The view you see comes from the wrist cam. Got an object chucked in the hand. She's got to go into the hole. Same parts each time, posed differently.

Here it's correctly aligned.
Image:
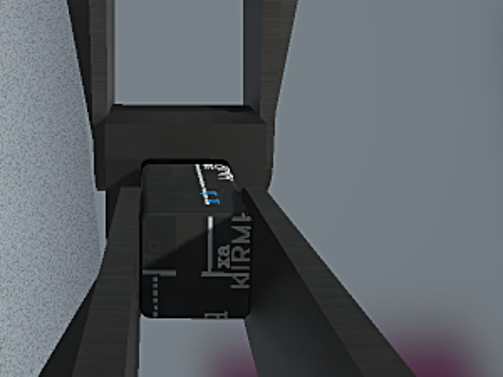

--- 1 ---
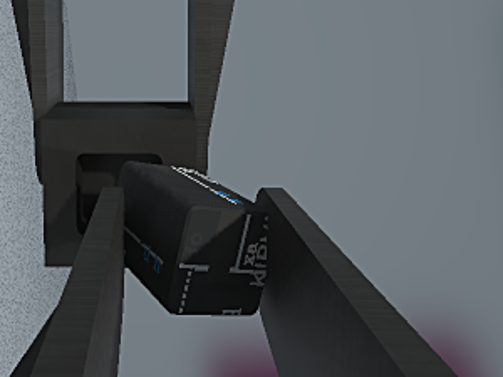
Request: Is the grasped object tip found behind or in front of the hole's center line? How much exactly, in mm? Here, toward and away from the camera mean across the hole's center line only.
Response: 1 mm in front
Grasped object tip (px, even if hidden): [151, 206]
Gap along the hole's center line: 7 mm

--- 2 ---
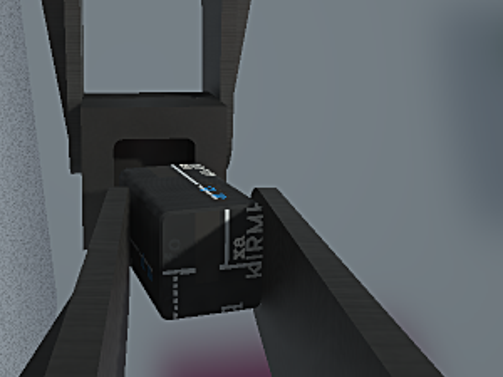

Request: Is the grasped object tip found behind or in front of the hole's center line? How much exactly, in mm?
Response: 2 mm behind
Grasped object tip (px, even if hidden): [161, 207]
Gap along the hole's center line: 14 mm

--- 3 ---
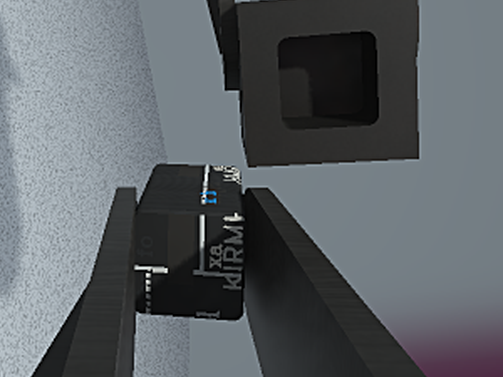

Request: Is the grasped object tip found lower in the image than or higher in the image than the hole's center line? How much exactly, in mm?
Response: 25 mm lower
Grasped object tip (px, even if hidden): [195, 206]

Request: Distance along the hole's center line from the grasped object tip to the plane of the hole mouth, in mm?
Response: Hard to tell when looking along the axis: about 0 to 7 mm. A side view would settle it.

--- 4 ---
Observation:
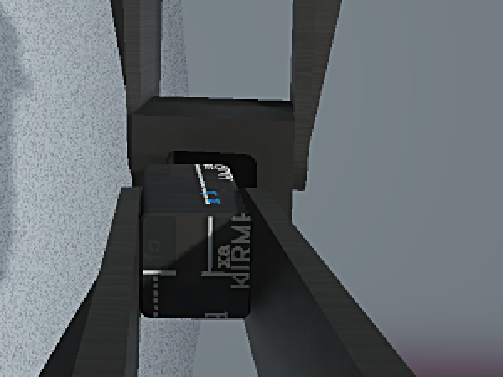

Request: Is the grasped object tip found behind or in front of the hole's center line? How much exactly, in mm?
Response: 2 mm behind
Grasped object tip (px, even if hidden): [185, 205]
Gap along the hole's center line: 4 mm
